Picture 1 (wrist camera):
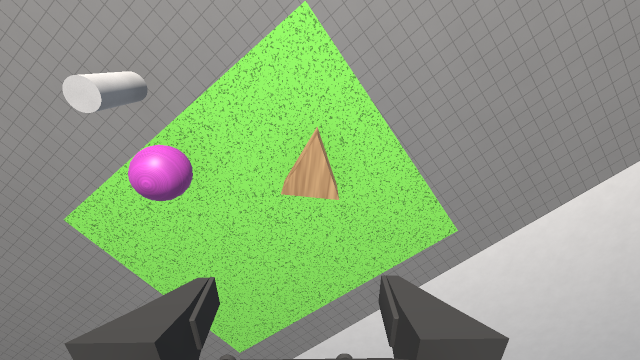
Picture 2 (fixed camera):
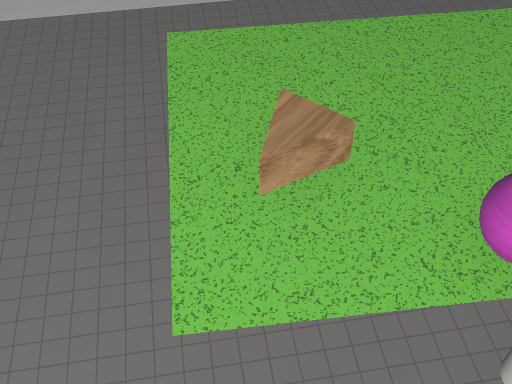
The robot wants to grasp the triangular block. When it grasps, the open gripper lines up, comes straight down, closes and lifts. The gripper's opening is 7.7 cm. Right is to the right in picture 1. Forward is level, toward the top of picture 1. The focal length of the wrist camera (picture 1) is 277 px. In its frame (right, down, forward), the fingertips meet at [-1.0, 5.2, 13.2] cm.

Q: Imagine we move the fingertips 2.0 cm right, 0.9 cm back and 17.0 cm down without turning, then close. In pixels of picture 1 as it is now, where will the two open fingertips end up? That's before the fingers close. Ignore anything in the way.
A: [291, 172] and [364, 172]

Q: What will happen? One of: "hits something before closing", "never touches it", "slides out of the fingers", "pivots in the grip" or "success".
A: hits something before closing

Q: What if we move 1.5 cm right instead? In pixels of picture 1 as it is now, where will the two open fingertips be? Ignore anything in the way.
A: [250, 290] and [411, 288]

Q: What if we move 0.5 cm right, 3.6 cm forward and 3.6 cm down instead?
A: [239, 190] and [381, 188]

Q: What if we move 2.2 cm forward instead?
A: [210, 252] and [383, 251]

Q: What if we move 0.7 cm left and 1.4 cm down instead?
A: [213, 269] and [360, 268]

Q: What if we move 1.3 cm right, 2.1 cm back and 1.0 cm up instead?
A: [244, 339] and [406, 337]

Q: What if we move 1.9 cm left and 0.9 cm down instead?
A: [185, 276] and [337, 274]

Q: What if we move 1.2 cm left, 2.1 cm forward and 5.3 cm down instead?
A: [222, 199] and [345, 198]
